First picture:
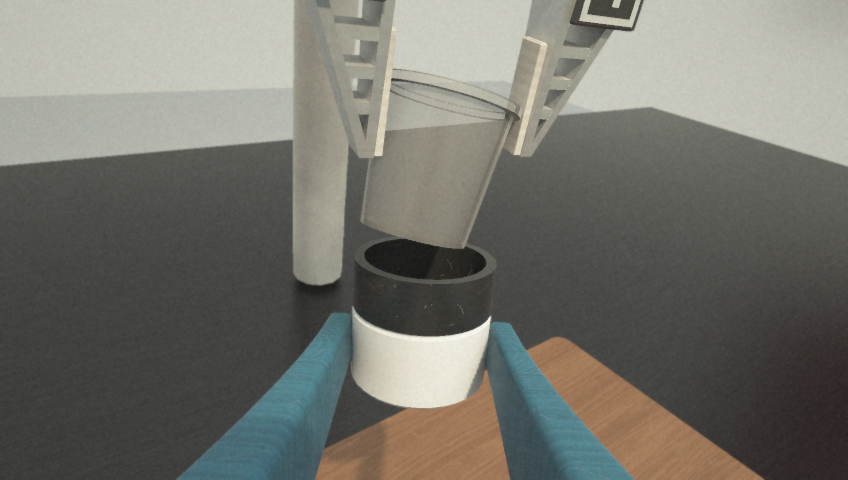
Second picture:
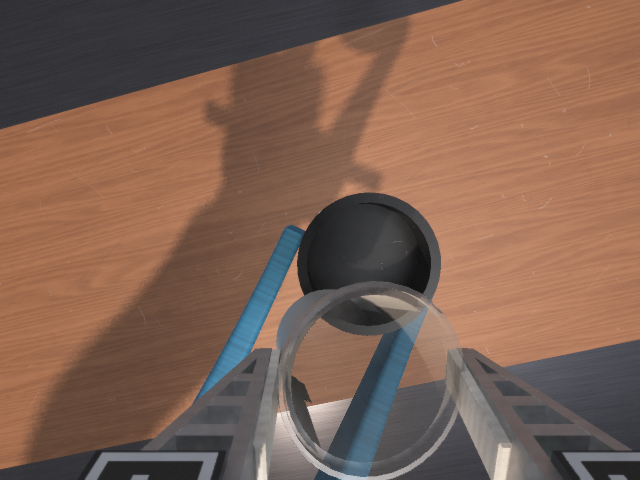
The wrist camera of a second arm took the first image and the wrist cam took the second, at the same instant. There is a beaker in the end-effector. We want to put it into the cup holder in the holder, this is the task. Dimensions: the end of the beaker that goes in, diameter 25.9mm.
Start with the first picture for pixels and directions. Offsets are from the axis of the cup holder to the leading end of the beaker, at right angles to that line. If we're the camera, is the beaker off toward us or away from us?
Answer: toward us
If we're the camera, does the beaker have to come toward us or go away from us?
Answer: away from us
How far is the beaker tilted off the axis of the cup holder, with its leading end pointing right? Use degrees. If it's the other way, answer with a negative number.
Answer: -11
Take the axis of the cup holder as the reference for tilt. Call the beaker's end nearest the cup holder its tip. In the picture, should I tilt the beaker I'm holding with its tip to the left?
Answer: No
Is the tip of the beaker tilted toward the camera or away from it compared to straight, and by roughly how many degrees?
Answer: Toward the camera, 10°
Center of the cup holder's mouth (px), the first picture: (425, 256)
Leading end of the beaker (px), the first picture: (412, 233)
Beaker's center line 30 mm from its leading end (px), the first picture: (444, 110)
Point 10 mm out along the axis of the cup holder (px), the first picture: (427, 223)
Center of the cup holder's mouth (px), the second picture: (369, 264)
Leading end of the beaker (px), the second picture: (326, 340)
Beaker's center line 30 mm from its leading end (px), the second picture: (368, 374)
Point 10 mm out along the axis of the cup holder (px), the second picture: (373, 269)
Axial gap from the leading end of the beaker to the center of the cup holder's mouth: 13.2 mm
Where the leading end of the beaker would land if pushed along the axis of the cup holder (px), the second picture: (325, 326)
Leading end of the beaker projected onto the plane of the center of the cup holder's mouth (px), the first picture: (409, 283)
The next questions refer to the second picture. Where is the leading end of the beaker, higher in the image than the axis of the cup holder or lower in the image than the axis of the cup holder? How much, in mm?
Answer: Lower, 17.7 mm
